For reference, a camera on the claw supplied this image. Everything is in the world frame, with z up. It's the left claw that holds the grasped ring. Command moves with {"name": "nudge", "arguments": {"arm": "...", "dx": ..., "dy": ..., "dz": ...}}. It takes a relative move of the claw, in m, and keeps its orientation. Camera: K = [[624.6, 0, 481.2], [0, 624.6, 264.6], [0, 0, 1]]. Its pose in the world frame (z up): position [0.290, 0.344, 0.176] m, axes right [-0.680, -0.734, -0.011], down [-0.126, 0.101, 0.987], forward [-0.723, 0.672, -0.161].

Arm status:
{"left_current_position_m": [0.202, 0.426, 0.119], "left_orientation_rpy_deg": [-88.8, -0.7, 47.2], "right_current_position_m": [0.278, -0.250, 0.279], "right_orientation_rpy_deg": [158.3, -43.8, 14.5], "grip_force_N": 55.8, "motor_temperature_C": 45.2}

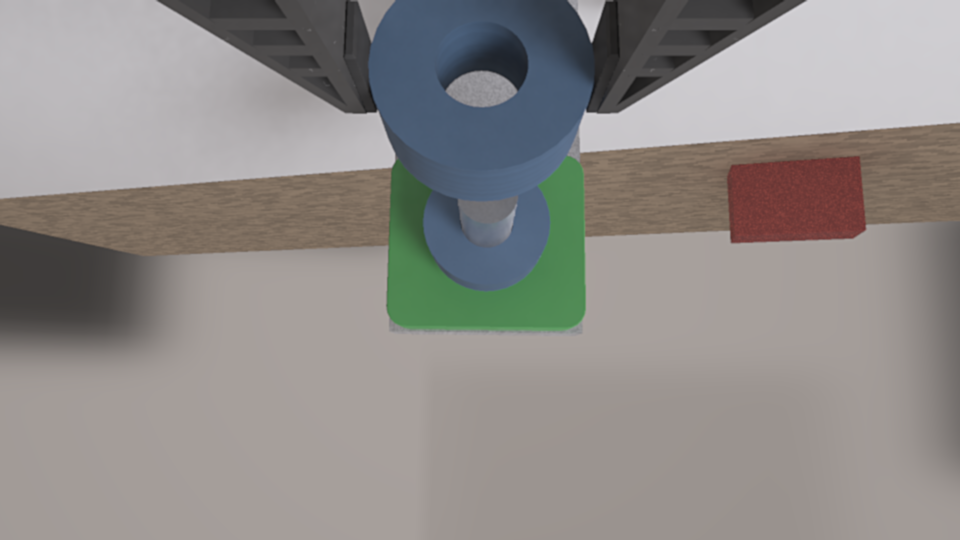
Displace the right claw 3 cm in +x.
{"name": "nudge", "arguments": {"arm": "right", "dx": 0.030, "dy": 0.000, "dz": 0.000}}
